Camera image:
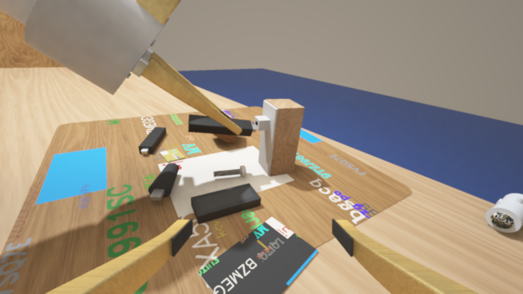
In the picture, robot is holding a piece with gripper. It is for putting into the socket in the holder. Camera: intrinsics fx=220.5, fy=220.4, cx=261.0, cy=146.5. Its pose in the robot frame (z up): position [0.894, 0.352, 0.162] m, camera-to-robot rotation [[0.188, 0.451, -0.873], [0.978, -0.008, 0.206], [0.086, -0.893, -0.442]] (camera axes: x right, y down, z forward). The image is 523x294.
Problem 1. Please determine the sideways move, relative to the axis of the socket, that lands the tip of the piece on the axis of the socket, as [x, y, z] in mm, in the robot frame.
[-0.1, 0.0, 7.1]
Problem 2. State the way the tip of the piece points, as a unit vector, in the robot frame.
[-0.11, 0.99, -0.12]
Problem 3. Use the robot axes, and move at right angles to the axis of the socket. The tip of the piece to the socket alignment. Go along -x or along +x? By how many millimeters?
Unclear from this view: probably between 2.0 mm -x and 9.0 mm +x. I'd look again from closer, or from another side.
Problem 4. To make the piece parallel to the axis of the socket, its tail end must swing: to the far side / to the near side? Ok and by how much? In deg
Near side, 1.6°
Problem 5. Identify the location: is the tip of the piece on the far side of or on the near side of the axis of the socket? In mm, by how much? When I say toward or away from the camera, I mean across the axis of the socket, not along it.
Hard to tell from this view: probably between 3.0 mm to the near side and 12.0 mm to the far side. A closer look or another angle would help.
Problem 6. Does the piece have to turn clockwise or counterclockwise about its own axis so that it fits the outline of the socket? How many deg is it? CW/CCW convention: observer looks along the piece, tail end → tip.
Unclear from this view: probably between 19.0° clockwise and 57.0° counterclockwise. A closer look or another angle would help.
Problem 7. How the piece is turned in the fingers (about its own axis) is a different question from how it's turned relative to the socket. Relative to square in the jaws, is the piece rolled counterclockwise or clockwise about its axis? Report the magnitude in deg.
Unclear from this view: probably between 49.0° clockwise and 27.0° counterclockwise. A closer look or another angle would help.
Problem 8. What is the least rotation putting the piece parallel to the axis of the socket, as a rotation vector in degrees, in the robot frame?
[7, 1, 5]
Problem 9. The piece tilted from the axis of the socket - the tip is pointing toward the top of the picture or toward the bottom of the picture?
Down
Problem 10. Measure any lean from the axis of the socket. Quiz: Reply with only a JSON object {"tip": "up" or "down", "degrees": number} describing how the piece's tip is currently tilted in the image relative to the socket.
{"tip": "down", "degrees": 8.4}
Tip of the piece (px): (255, 128)
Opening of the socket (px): (256, 123)
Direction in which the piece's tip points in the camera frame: [0.93, 0.05, 0.36]
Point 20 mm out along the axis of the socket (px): (241, 124)
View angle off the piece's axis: 71.1°
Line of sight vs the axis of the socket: 69.0°
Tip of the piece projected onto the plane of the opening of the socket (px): (256, 128)
